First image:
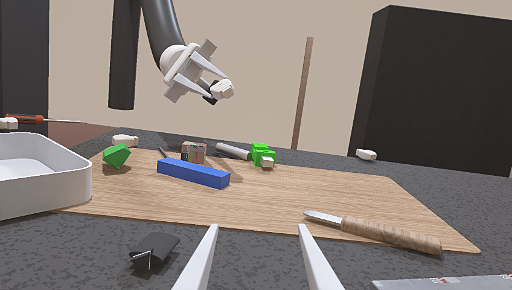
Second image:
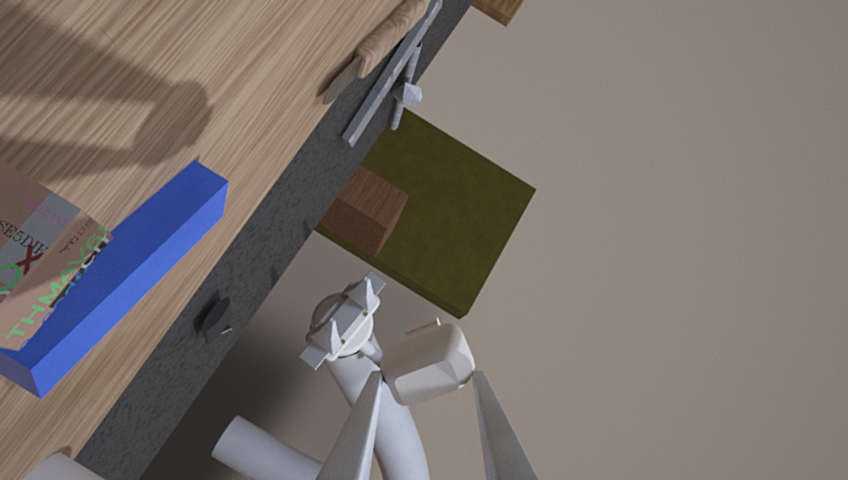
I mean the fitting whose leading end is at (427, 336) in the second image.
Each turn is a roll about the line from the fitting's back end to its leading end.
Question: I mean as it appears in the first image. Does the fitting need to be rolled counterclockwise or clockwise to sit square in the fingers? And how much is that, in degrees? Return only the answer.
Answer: Counterclockwise, 22 deg
